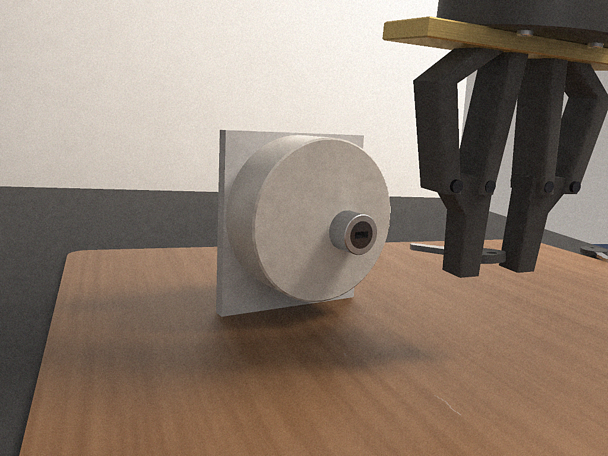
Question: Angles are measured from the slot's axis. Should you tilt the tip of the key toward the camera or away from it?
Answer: away
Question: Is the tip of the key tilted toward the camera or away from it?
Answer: toward
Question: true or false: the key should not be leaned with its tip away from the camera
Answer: false
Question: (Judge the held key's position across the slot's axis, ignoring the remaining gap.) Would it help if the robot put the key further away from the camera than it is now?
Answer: No
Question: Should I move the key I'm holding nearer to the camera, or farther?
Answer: I should move it nearer.
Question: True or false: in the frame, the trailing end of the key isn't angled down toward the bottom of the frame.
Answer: True
